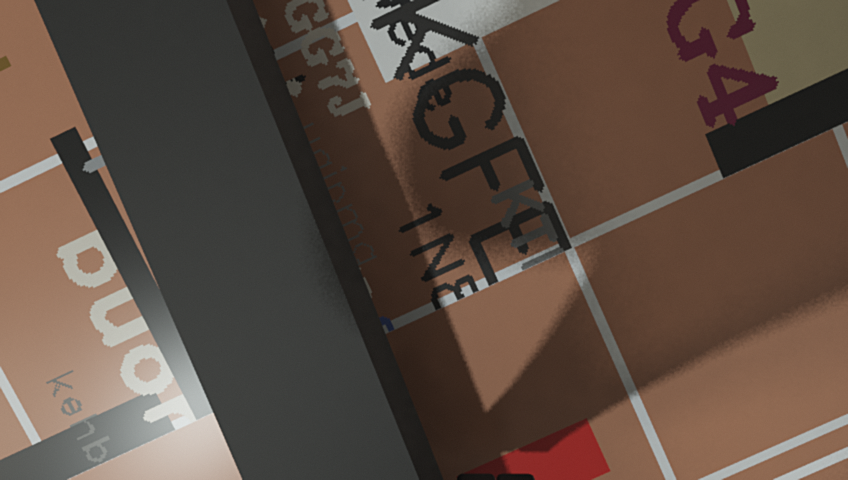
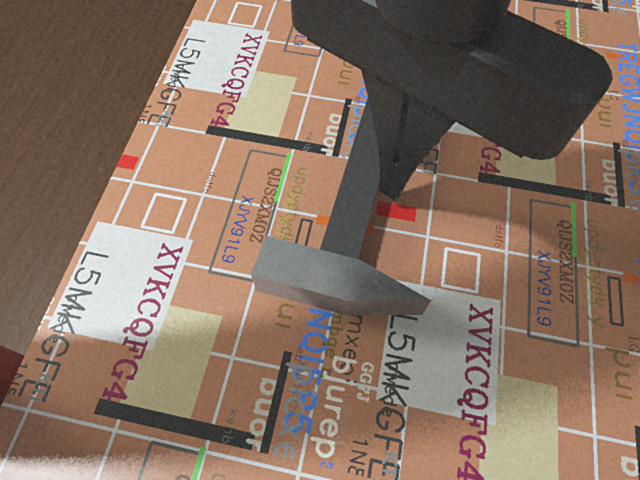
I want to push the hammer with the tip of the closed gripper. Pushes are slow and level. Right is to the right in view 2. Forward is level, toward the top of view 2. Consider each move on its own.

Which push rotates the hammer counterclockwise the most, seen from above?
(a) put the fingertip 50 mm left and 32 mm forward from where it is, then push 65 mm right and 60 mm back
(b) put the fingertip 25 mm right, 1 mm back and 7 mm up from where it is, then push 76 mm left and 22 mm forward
(b)

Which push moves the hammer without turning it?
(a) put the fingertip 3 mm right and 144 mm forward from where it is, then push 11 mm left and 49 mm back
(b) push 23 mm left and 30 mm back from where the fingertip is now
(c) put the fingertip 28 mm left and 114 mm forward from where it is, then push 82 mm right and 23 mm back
(a)

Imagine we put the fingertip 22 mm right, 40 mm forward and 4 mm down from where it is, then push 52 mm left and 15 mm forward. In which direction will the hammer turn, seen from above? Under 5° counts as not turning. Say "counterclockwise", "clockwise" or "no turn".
counterclockwise

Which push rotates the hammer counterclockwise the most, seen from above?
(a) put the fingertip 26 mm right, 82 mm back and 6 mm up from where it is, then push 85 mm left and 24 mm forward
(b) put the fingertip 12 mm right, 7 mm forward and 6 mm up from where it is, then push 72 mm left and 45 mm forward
(b)

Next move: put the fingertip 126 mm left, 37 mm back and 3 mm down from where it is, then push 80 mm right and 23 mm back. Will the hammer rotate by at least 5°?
No.

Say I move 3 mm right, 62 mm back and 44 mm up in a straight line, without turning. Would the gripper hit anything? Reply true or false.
false

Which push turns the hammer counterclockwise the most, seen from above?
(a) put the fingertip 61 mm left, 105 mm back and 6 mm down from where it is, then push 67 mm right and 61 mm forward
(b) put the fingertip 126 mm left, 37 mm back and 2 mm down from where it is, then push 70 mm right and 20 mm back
(a)

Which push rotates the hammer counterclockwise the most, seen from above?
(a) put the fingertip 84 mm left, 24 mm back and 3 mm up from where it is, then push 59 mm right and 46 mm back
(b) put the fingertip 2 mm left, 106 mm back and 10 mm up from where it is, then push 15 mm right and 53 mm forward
(b)

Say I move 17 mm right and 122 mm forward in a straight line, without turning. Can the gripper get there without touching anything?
No
